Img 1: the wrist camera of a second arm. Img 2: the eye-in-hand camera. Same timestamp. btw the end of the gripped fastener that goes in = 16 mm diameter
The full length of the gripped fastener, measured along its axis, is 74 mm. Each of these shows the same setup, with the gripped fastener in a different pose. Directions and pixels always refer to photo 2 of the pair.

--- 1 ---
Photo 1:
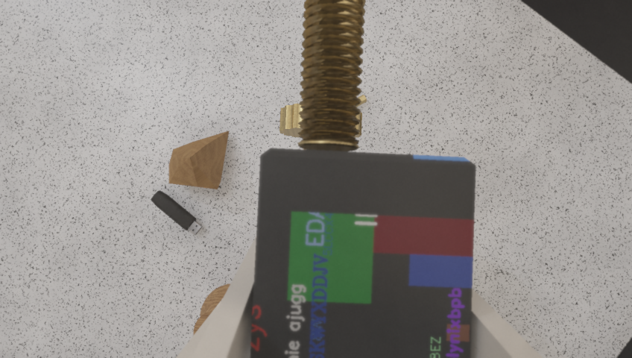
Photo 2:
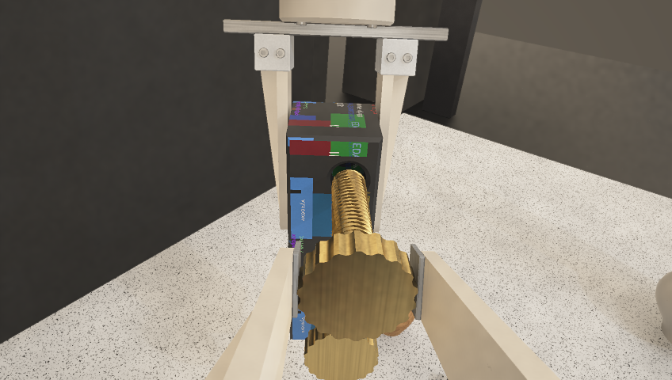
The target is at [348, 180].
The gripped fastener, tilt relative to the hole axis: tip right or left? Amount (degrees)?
0.0 degrees
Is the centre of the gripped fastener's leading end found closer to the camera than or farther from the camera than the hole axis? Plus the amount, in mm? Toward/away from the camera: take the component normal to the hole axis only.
0.0 mm
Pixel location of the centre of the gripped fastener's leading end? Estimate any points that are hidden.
[348, 183]
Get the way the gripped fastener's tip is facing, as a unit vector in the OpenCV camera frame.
[-0.01, -0.50, 0.86]

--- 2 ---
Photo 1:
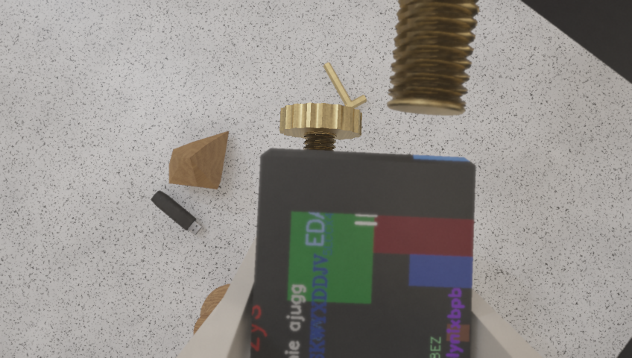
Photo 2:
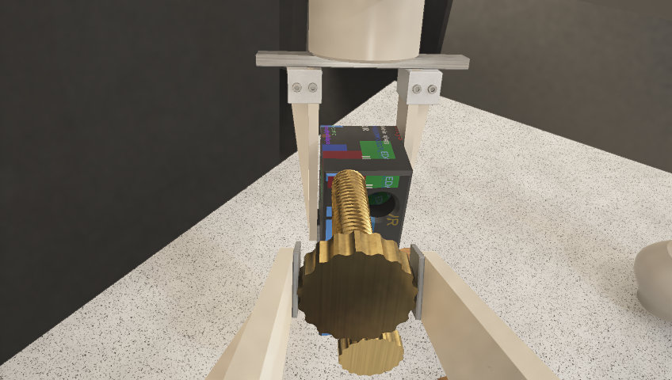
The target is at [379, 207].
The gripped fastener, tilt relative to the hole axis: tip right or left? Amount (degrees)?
Right, 1.7 degrees
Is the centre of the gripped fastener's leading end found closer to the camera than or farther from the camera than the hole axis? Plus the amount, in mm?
Closer, 25.4 mm
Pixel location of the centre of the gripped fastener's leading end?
[348, 183]
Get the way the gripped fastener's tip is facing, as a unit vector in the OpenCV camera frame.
[-0.01, -0.50, 0.86]
